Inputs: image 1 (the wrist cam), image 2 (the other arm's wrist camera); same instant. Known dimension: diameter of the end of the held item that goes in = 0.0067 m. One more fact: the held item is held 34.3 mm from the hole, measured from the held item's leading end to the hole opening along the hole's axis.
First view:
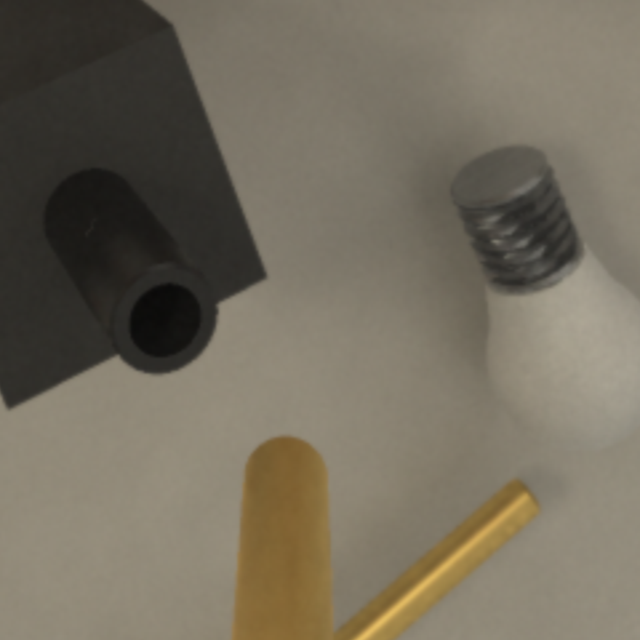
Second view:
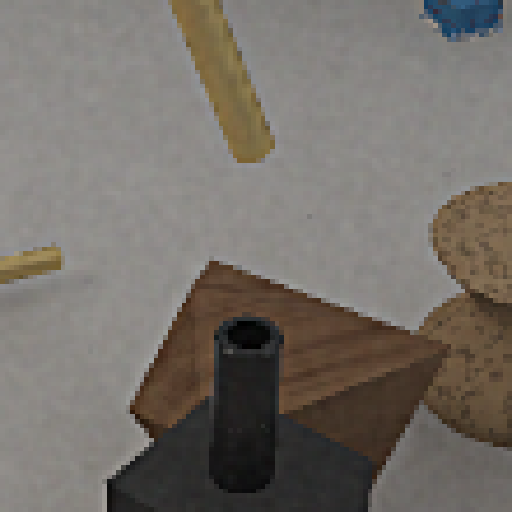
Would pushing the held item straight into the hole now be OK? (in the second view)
Not yet. Tilt the held item's back end 19 degrees right and 8 degrees away from the camera, pivoting on its tip. Move the held item 0.9 mm toward the camera. Then slide it straight in.
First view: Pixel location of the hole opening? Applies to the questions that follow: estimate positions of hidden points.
[165, 320]
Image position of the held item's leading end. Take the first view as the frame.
[285, 474]
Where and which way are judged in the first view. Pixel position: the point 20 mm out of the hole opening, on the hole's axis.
[228, 409]
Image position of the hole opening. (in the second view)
[249, 334]
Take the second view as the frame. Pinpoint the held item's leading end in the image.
[254, 151]
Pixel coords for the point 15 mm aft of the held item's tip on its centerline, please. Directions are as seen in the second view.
[224, 76]
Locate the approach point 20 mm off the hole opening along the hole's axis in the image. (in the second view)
[254, 233]
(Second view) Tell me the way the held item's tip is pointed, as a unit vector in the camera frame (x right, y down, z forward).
[0.32, 0.75, 0.58]
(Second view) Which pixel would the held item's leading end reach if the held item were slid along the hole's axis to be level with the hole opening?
[246, 331]
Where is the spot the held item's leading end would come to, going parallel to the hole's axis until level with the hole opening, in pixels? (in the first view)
[166, 309]
